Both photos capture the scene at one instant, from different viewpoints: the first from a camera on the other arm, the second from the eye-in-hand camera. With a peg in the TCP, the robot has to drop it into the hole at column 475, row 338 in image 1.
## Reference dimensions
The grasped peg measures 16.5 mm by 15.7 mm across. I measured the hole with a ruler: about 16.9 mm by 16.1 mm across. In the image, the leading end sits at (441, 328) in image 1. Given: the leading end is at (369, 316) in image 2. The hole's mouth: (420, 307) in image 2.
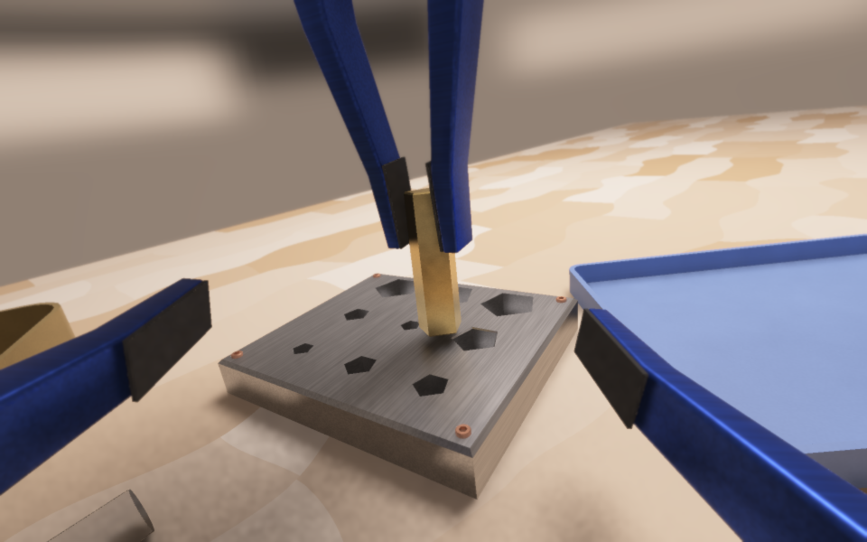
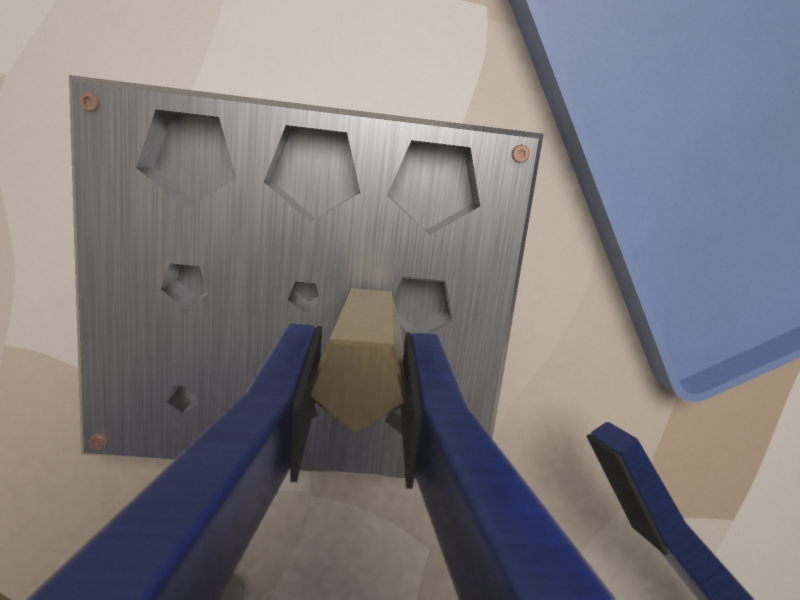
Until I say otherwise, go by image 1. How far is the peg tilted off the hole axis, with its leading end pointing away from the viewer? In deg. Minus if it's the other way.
-4
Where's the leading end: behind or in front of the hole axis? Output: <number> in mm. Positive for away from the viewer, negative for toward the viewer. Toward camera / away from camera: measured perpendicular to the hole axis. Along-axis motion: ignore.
5
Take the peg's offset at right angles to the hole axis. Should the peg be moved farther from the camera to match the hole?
No
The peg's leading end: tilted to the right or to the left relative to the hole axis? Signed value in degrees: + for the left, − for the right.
1
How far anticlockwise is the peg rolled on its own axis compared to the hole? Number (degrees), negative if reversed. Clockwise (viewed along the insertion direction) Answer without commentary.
1
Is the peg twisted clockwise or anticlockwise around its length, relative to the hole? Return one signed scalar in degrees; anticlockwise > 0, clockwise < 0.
1
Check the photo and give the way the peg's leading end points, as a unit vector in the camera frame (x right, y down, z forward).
[0.10, 0.96, 0.27]
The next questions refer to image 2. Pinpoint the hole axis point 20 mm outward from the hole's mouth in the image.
(427, 330)
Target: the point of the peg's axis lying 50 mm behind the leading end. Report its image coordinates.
(359, 379)
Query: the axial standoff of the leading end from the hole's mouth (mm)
3 mm
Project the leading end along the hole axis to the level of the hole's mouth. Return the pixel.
(369, 313)
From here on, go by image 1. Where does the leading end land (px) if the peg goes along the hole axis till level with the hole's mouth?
(442, 335)
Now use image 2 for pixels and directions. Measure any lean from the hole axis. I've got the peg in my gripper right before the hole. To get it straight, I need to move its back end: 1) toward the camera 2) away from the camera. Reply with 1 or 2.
2
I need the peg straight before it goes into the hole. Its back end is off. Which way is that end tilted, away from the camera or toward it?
Toward the camera.
